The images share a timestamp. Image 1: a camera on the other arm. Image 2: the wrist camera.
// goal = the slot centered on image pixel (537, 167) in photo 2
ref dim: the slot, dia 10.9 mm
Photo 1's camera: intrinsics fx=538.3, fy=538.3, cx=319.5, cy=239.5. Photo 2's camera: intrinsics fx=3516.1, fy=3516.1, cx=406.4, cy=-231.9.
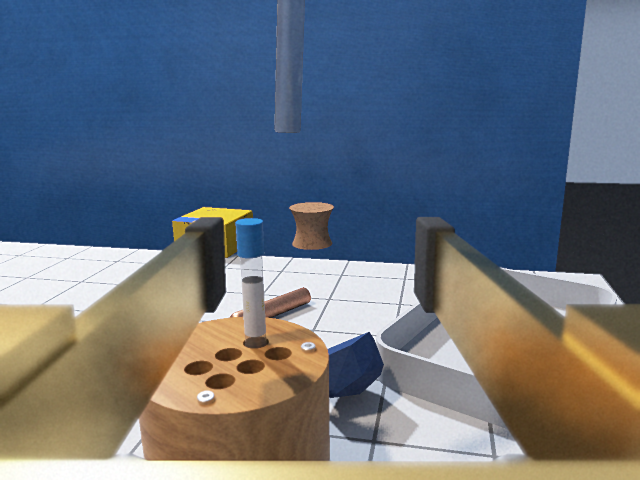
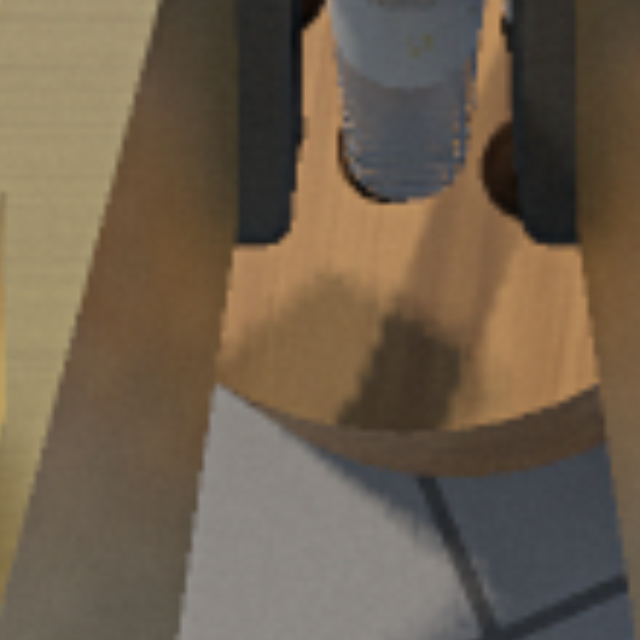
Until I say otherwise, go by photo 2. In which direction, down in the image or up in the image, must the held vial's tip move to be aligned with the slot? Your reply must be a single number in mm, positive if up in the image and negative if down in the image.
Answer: +12.0

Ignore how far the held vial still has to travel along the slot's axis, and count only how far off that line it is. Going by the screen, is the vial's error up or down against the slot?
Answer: The error is down on the screen.

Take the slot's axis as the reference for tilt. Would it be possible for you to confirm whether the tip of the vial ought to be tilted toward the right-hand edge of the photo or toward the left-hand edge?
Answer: It ought to be tilted toward the right-hand edge.

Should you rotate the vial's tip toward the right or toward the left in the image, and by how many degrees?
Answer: Toward the right, 5.4°

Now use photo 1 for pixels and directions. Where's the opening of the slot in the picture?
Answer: [278, 353]

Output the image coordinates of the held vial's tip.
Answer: [287, 132]

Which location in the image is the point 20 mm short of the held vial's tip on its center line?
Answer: [289, 70]

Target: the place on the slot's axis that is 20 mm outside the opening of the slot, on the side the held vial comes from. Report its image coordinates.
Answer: [276, 307]

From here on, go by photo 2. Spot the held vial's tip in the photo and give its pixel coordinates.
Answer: [406, 142]

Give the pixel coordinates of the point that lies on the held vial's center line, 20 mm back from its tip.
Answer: [406, 93]

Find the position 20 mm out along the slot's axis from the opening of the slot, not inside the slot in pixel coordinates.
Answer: [524, 133]

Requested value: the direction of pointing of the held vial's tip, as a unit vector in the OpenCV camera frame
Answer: [0.00, 0.26, 0.96]

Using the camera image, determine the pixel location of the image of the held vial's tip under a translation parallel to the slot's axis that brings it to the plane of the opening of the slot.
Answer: [494, 294]

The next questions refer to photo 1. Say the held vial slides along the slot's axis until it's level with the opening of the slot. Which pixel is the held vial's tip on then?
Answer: [295, 366]
